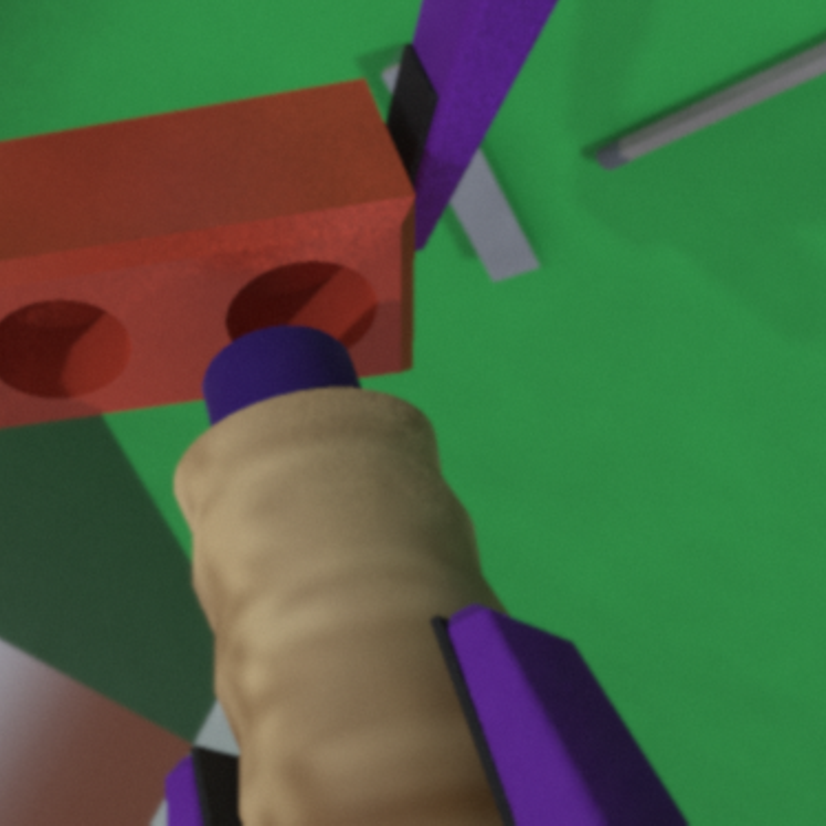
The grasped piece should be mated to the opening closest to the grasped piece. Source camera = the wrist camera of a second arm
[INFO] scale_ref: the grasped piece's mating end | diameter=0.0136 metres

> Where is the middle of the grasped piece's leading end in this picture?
(274, 371)
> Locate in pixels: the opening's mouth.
(301, 315)
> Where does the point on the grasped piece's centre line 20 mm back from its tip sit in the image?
(336, 575)
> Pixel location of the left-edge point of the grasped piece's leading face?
(205, 389)
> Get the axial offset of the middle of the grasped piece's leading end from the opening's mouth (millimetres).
10.0 mm
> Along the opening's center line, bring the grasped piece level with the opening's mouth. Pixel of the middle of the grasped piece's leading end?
(256, 294)
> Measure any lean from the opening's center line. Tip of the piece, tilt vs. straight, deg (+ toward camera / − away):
4°
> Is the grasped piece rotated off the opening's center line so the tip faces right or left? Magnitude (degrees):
Left, 3 degrees
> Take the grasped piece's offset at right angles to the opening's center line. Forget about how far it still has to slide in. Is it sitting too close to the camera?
Yes
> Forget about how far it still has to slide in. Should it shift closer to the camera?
No
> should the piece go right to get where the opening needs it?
yes
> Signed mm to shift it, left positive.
-3.7 mm
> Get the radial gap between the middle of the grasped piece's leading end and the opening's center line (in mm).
5.7 mm
